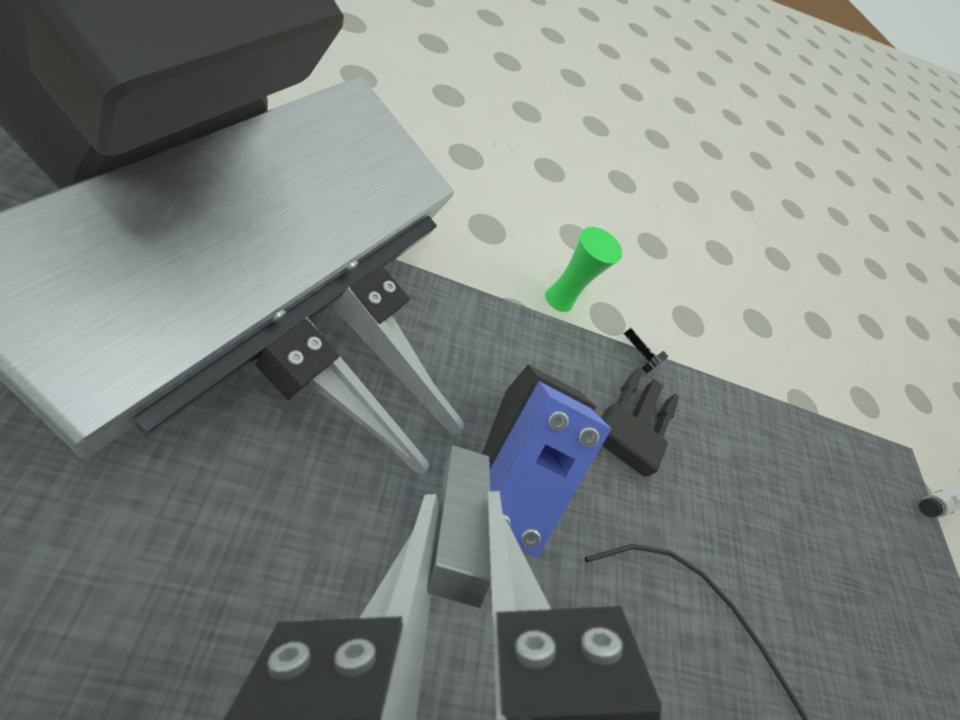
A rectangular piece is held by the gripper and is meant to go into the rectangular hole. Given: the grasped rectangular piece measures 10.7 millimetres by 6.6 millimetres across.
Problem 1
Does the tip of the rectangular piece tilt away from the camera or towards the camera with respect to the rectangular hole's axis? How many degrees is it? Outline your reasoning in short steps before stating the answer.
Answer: If it were straight, the rectangular piece would be seen about 19° from end-on
It's seen about 25° from end-on
Its tail end leans 25 - 19 = 6° away from the camera, so its tip points towards the camera
Answer: 6° towards

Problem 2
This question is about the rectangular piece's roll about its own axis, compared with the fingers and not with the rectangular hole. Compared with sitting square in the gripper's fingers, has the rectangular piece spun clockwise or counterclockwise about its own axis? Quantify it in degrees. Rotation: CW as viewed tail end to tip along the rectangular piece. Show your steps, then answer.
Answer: Across its tip, its midline runs from (449, 455) to (485, 466)
Square in the fingers, that would run from (448, 461) to (486, 460)
So it's rolled about 21° clockwise
Answer: 21° clockwise

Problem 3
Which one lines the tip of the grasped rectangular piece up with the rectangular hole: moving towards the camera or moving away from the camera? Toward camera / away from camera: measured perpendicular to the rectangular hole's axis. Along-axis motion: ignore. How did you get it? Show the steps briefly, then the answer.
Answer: Tip at (467, 460), rectangular hole at (555, 461)
Gap along the axis ≈ 18.6 mm
Pushed straight in, it lands at (467, 441)
Its miss has a component of 42.5 px towards the camera
Scale that way ≈ 3.05 px/mm
Offset = 42.5 / 3.05 = 13.9 mm
Answer: away

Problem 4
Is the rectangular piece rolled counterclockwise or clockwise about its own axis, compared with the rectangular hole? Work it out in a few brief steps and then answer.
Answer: Across its tip, its midline runs from (449, 455) to (485, 466)
Matched to the rectangular hole, that would run from (450, 452) to (484, 469)
So it's rolled about 10° counterclockwise
Answer: counterclockwise

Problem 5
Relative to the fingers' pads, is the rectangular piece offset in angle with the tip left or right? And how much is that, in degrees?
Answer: 1° right

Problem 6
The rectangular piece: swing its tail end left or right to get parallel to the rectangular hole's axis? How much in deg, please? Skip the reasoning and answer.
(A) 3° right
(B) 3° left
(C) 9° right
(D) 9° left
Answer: A

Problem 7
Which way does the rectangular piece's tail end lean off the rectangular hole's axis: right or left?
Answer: left

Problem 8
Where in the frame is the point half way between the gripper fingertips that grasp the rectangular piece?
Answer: (463, 505)

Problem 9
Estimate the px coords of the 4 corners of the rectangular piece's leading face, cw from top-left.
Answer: (452, 444), (489, 456), (481, 476), (445, 465)

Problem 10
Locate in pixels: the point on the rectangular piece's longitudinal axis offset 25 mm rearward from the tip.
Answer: (464, 506)

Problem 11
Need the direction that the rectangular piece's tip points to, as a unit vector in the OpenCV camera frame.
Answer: [0.01, -0.24, 0.97]

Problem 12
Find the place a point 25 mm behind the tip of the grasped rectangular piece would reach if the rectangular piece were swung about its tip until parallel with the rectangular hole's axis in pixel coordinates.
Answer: (467, 496)
